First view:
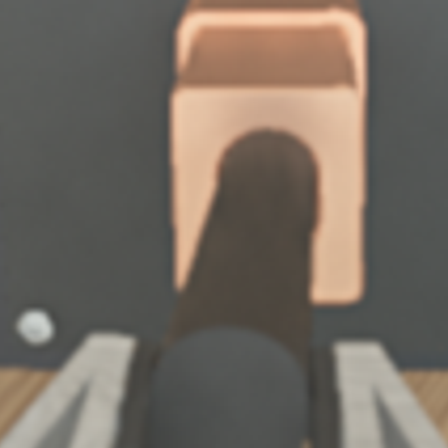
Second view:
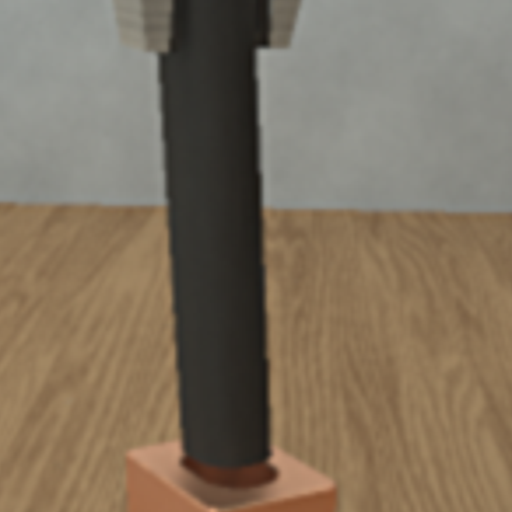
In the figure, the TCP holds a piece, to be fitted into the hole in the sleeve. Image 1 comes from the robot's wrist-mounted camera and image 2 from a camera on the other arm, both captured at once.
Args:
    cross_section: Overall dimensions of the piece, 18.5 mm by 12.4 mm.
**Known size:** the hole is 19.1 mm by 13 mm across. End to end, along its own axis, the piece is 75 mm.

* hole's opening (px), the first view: (268, 199)
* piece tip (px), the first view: (268, 197)
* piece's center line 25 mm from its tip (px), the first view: (258, 254)
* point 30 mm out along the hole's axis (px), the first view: (264, 288)
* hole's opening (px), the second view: (229, 466)
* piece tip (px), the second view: (226, 451)
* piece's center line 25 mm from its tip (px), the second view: (218, 304)
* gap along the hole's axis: 2.4 mm
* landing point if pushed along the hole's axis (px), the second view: (226, 464)
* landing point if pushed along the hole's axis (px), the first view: (268, 191)
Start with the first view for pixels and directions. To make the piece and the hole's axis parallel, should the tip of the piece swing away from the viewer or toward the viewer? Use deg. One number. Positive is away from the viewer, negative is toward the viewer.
-5
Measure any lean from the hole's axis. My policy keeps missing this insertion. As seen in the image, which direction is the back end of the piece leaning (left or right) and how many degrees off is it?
Left, 2 degrees
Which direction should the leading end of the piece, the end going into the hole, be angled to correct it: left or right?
left
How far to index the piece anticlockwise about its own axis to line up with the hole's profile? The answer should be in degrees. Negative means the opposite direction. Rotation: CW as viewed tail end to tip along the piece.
2
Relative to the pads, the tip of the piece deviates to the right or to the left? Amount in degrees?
right, 2°
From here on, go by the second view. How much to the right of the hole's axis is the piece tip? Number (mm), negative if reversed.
-0.5
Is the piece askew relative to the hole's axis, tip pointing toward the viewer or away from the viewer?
toward
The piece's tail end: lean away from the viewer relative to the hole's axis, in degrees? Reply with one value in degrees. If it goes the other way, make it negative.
3
